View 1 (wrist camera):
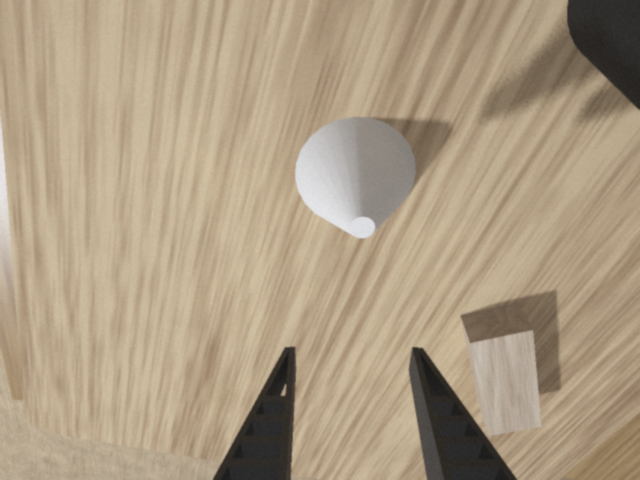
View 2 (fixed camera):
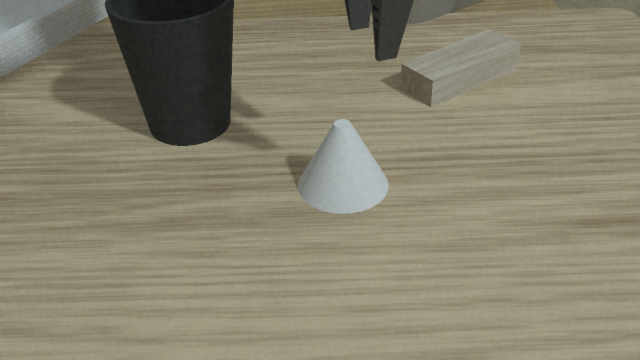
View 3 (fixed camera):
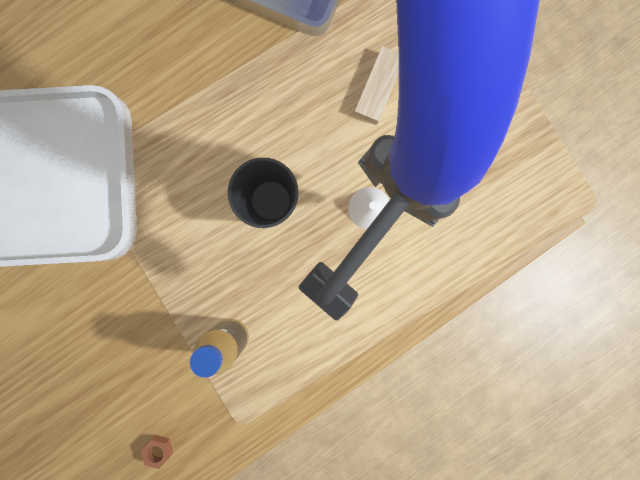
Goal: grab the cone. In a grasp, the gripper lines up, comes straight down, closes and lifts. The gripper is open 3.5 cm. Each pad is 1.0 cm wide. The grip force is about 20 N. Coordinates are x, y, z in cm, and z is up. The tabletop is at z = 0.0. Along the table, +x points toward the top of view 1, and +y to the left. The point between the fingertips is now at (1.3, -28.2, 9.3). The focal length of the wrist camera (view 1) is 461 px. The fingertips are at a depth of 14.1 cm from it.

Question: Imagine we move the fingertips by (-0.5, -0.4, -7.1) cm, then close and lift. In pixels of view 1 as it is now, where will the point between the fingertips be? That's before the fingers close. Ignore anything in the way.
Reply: (351, 240)

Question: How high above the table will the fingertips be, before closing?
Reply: 2.3 cm

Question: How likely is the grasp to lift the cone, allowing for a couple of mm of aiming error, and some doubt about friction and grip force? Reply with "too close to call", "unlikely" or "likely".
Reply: unlikely

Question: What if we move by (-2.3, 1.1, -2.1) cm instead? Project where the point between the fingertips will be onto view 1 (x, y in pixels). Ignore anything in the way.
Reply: (317, 355)

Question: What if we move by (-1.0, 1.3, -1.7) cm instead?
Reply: (312, 339)

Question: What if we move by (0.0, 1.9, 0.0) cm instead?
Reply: (290, 358)

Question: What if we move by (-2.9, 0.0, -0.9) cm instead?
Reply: (348, 393)

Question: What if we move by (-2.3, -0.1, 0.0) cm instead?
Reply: (353, 405)

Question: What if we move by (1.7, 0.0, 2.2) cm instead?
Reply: (360, 380)

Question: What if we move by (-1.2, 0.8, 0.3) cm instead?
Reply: (326, 391)

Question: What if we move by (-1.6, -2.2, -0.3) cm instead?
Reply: (417, 384)
